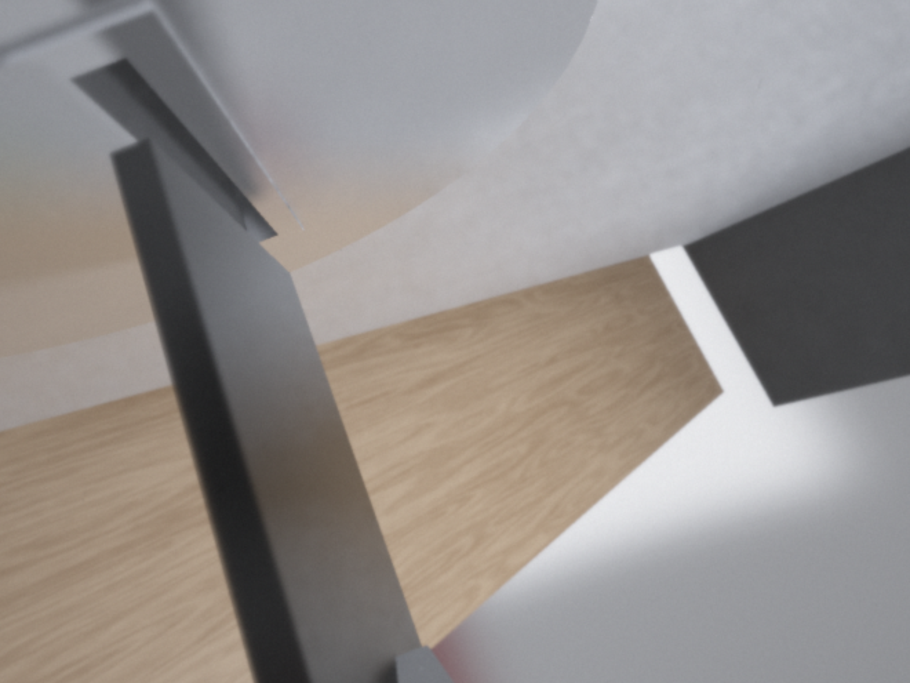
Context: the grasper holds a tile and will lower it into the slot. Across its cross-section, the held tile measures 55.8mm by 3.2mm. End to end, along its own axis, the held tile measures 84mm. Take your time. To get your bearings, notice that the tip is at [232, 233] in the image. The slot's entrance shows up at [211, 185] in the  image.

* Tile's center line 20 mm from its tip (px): [287, 401]
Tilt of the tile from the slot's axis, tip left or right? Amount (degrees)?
0 degrees
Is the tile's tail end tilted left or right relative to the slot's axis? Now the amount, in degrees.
0 degrees
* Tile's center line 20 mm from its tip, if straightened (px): [286, 401]
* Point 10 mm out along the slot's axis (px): [236, 261]
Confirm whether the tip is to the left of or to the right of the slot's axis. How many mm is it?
0.5 mm right
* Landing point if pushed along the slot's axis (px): [216, 183]
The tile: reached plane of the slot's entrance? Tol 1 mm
No
